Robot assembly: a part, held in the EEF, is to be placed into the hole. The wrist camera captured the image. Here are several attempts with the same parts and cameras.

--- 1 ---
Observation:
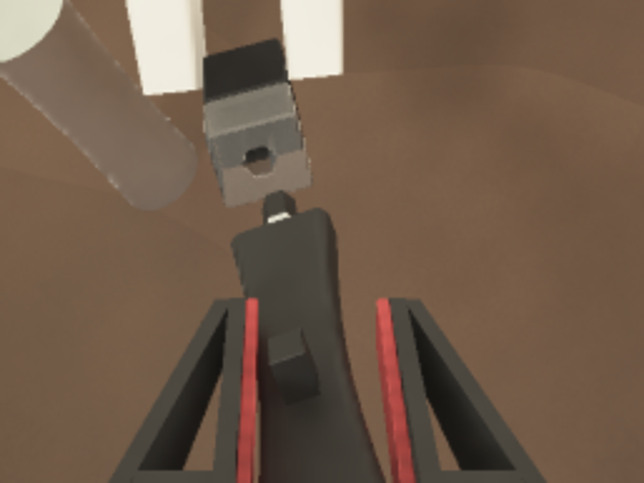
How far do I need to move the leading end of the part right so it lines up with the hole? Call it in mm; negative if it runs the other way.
-1.4

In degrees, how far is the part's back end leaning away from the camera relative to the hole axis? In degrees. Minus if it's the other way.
0

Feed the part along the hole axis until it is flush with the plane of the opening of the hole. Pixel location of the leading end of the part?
(271, 162)

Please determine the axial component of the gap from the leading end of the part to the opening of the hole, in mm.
9.2

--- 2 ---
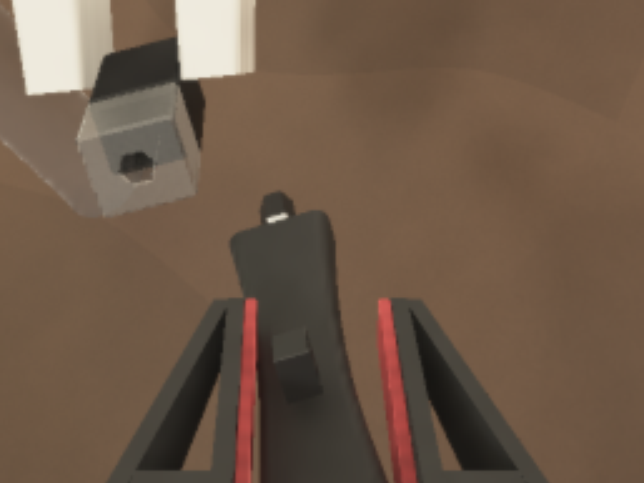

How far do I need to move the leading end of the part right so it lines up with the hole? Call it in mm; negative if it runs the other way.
-16.3

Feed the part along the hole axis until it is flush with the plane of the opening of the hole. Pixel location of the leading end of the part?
(276, 203)

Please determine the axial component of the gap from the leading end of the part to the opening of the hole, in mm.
0.3

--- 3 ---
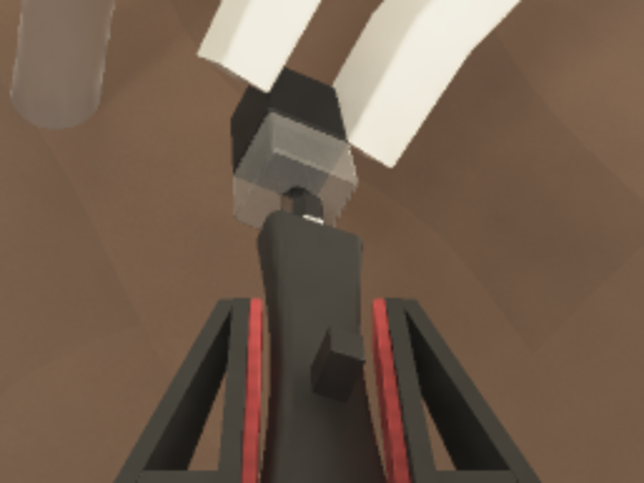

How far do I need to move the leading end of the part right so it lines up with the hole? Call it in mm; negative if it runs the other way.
-1.2

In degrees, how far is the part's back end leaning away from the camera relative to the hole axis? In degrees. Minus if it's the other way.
-4

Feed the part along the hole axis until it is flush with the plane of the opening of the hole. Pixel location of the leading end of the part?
(305, 195)

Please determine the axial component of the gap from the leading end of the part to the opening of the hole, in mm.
2.4

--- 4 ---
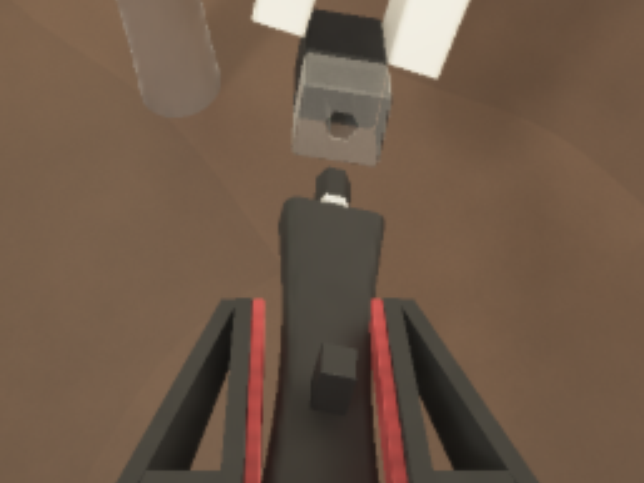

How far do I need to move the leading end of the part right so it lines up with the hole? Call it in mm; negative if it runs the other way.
1.3

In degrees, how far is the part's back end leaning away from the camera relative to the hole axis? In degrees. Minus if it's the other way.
5

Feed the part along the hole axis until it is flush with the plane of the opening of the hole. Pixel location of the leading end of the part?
(331, 111)

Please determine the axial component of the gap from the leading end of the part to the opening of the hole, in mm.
15.1

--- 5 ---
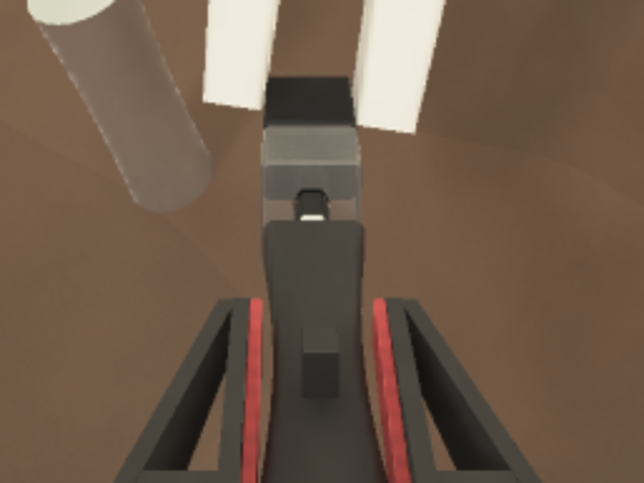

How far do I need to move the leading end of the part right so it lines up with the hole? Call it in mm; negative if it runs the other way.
0.0

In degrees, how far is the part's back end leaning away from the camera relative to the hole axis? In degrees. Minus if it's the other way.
0

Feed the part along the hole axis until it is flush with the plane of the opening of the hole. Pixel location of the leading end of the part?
(311, 204)

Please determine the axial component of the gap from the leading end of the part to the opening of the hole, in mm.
0.2
